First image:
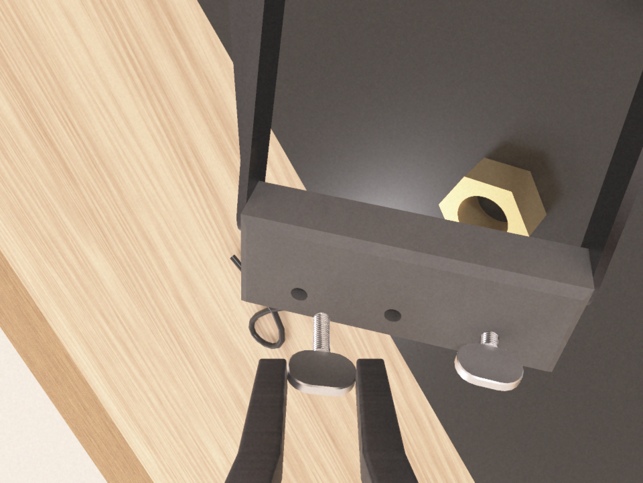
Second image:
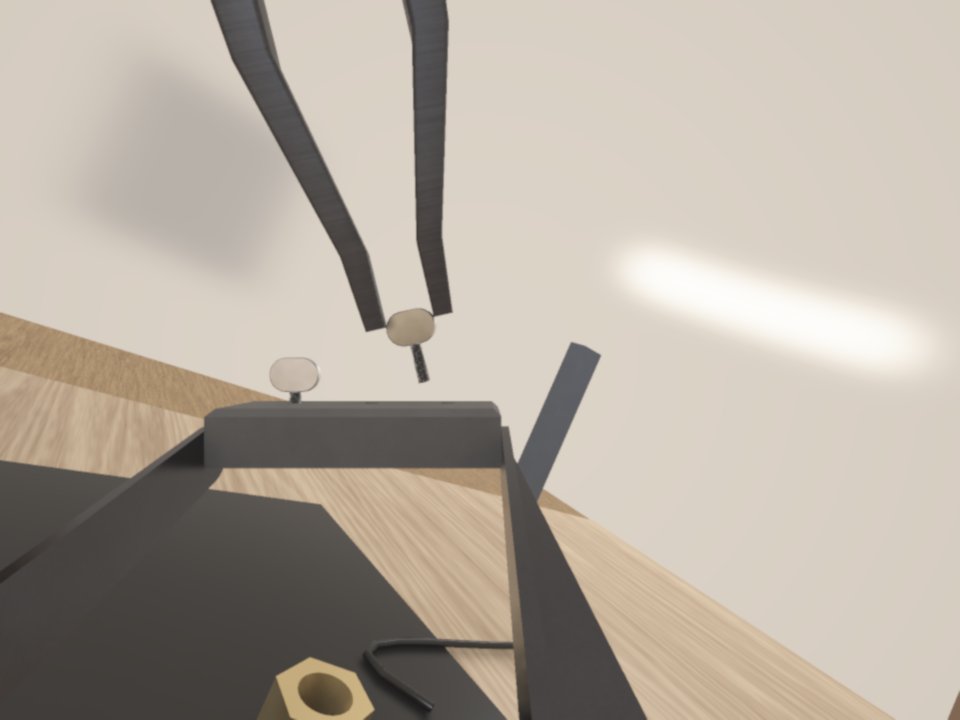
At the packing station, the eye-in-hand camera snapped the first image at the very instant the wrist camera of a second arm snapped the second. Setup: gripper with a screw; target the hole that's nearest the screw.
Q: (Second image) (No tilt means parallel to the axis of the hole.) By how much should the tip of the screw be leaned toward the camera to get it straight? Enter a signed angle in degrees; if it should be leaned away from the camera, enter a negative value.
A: 5°
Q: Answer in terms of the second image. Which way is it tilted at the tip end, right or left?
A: right
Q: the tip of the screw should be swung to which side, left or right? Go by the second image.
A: left
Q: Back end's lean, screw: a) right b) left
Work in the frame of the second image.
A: b
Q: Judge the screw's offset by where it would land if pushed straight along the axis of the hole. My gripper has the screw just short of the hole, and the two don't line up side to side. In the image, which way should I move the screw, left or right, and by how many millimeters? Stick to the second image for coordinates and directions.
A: Right, 7.2 mm
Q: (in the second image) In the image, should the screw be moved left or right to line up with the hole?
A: Right
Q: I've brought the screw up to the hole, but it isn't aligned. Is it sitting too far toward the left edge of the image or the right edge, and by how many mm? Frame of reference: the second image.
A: The left edge, 7.2 mm
